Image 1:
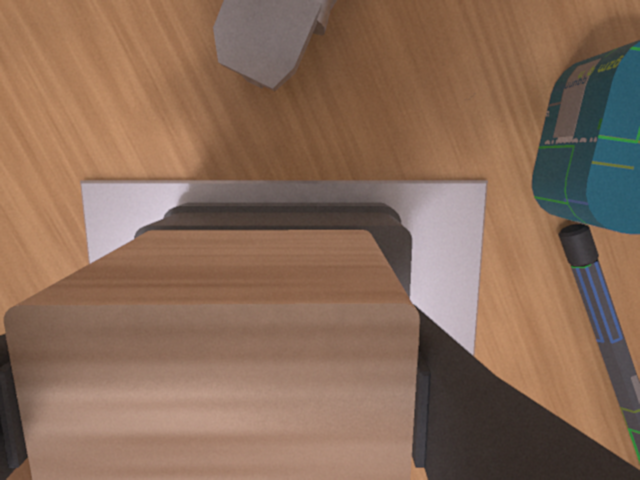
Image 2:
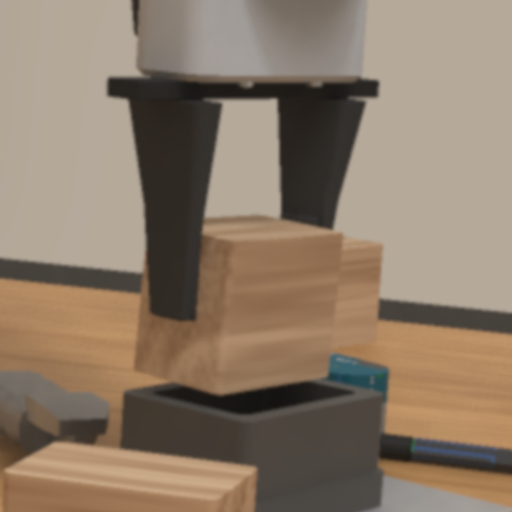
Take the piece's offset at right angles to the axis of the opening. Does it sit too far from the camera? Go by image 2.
Yes.
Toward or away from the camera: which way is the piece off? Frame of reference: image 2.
Away from the camera
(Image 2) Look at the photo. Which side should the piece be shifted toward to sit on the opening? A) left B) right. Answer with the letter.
B
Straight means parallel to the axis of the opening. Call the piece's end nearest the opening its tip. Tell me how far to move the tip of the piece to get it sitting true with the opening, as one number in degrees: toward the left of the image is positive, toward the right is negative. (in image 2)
-2.2°
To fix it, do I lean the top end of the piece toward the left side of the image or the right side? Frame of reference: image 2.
Left side
